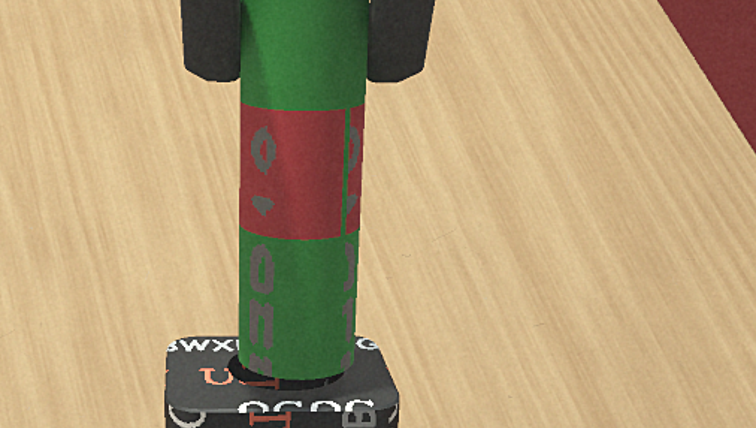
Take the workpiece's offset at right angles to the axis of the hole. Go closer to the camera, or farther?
Farther.

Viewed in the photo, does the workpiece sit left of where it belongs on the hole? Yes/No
No
